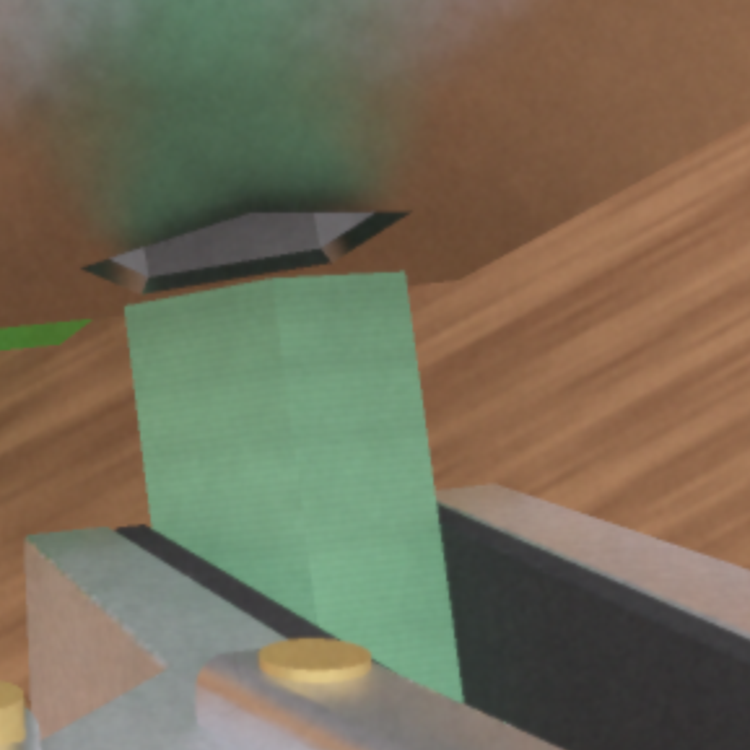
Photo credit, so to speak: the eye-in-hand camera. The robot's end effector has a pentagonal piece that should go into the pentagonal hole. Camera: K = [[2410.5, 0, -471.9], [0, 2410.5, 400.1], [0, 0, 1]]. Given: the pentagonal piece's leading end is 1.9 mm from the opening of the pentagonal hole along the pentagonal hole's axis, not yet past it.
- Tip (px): (258, 293)
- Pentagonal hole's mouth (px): (241, 251)
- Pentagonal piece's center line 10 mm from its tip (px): (281, 466)
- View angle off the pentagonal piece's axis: 85 deg
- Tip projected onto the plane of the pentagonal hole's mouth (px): (253, 261)

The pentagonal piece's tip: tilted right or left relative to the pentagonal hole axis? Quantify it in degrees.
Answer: 3 deg right

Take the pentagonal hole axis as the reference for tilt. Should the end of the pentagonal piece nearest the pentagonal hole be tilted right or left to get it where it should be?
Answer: left

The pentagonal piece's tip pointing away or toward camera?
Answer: toward

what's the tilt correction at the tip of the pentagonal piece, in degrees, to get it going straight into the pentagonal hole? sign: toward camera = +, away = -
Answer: -5°

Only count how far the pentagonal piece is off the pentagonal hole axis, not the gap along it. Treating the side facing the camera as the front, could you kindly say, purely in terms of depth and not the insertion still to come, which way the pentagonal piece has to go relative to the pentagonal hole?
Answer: Toward the front
